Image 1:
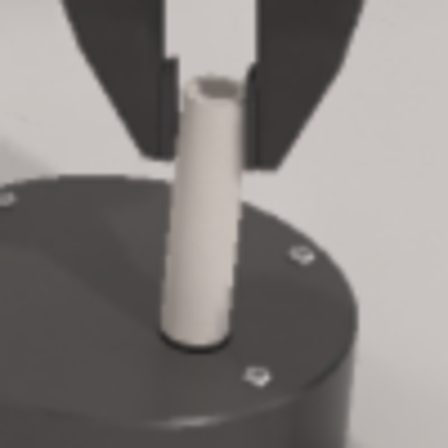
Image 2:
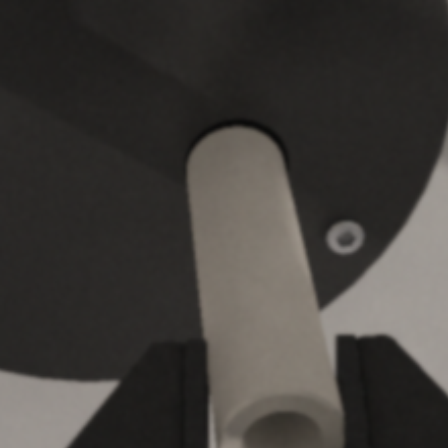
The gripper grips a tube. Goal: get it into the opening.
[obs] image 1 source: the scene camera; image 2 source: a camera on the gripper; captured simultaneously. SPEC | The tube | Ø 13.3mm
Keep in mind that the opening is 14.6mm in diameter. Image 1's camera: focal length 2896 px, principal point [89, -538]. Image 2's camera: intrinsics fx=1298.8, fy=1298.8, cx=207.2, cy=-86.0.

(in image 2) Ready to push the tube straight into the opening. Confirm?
Yes. It's lined up and straight, so slide it straight in.
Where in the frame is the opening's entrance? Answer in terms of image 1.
[194, 334]
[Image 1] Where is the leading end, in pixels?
[194, 326]
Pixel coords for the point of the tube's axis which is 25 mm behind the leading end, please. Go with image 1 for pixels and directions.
[205, 212]
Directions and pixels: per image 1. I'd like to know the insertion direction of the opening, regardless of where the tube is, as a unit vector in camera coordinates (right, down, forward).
[-0.07, 0.97, 0.25]
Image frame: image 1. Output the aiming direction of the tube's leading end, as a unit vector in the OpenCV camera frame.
[-0.08, 0.97, 0.24]
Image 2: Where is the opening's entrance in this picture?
[236, 165]
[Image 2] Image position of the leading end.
[235, 170]
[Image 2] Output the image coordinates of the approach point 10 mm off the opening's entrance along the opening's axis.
[243, 206]
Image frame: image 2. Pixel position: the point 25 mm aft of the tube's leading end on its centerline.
[254, 282]
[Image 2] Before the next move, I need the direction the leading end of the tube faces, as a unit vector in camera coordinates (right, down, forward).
[-0.07, -0.35, 0.93]
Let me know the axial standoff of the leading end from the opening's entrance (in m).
0.0015
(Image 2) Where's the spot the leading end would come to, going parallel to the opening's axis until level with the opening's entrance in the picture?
[234, 164]
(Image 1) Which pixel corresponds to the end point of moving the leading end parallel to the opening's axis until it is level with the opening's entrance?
[193, 333]
